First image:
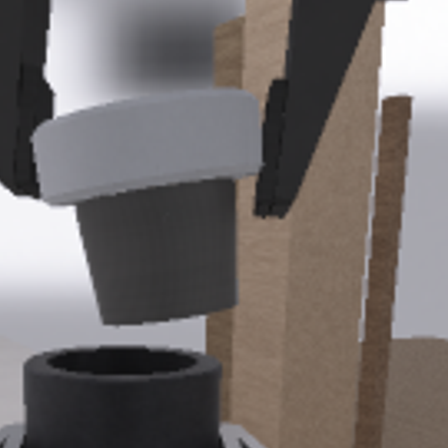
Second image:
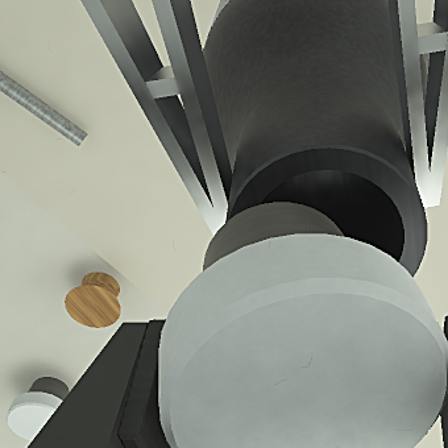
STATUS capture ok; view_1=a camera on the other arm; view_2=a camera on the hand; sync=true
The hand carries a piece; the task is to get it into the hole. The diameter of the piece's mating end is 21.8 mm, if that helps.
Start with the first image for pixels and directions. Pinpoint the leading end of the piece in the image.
(169, 313)
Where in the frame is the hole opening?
(122, 360)
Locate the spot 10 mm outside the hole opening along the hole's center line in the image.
(122, 291)
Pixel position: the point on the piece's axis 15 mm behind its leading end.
(155, 204)
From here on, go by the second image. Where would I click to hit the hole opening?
(327, 242)
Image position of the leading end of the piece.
(278, 268)
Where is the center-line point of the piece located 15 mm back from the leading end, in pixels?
(296, 337)
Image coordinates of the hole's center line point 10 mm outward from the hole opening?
(331, 281)
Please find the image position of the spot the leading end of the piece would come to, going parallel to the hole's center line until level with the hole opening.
(279, 241)
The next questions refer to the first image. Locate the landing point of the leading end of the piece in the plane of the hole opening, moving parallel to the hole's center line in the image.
(169, 362)
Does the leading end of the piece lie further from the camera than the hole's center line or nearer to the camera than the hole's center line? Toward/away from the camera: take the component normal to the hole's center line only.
Nearer
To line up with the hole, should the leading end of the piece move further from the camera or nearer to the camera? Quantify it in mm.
Further, 1 mm
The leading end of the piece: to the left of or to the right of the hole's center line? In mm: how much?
Right, 7 mm
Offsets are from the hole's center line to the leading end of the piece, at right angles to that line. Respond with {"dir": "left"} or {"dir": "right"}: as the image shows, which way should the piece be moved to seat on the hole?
{"dir": "left"}
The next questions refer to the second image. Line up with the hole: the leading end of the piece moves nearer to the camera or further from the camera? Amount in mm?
0 mm
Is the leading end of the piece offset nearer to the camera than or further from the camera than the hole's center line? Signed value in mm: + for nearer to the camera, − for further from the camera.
0
